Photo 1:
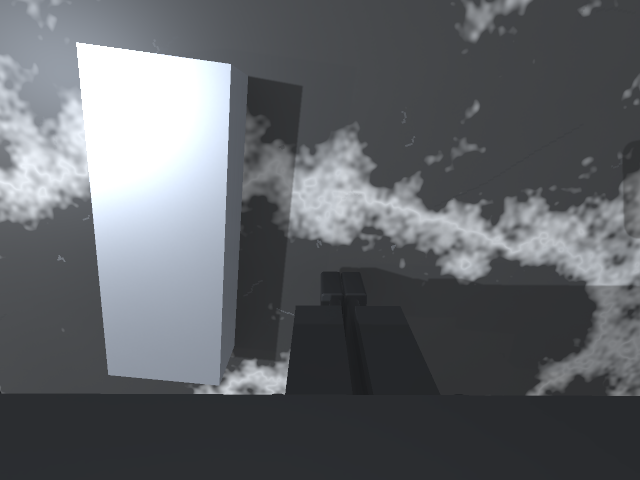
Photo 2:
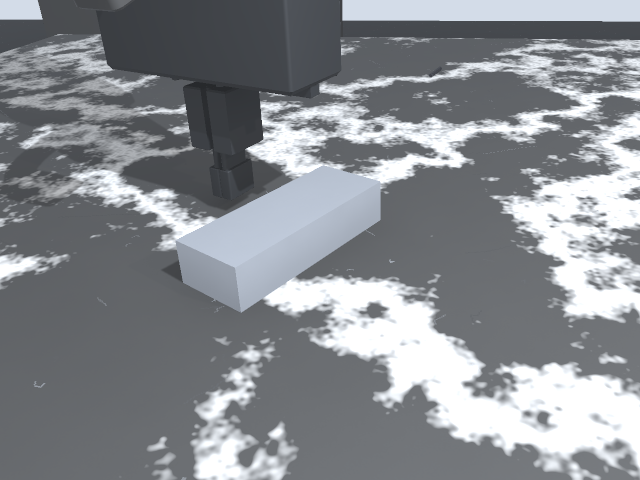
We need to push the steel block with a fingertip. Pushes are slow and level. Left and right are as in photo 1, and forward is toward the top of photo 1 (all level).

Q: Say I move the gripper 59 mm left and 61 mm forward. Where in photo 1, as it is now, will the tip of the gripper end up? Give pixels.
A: (179, 146)

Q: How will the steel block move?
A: It slides, and turns counterclockwise by about 25° (seen from above).
